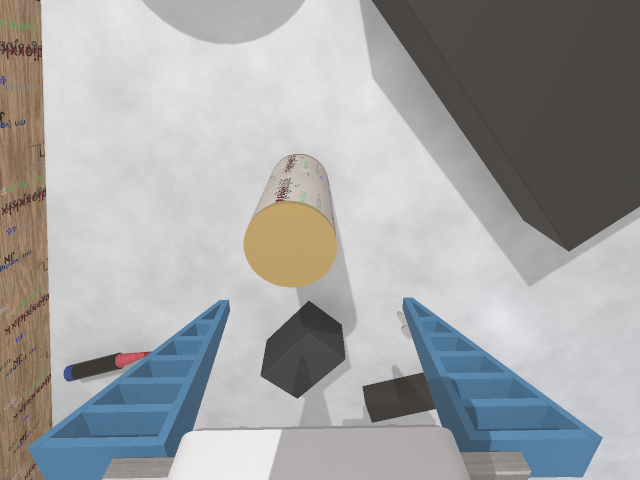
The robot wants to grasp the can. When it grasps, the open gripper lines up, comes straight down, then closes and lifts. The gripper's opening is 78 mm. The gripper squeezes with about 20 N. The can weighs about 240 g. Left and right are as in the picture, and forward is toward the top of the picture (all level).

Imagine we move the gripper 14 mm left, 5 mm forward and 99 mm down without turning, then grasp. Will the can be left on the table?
No

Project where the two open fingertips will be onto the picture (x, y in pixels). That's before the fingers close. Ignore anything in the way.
(239, 215) and (351, 214)

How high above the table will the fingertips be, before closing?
83 mm
